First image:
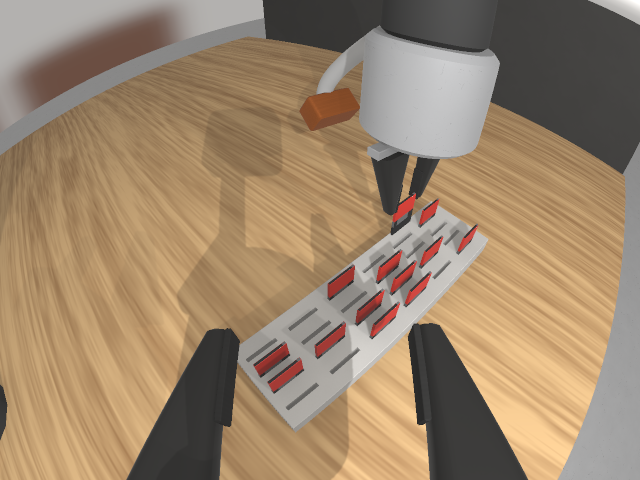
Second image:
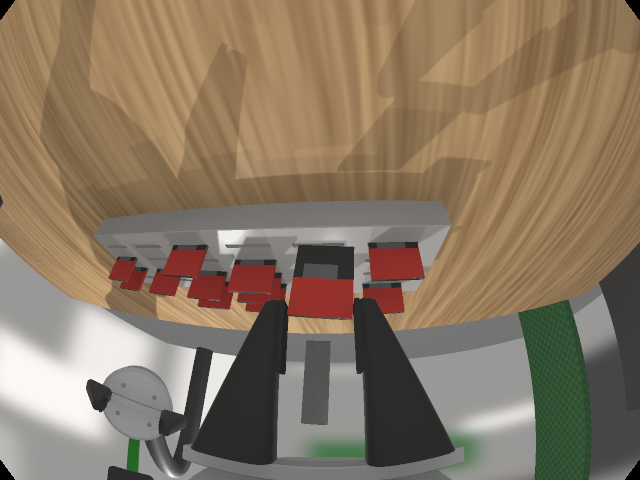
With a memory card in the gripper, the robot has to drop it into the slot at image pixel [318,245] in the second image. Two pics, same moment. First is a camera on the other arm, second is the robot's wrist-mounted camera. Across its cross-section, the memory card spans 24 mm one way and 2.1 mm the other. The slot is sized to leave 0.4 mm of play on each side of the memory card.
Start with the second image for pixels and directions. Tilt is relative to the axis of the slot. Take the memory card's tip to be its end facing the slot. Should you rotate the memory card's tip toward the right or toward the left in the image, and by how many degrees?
Toward the left, 3°
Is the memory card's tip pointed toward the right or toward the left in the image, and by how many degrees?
Toward the right, 3°
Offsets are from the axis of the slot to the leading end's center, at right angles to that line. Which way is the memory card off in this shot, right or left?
It's off to the right.
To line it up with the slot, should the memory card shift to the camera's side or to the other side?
the other side
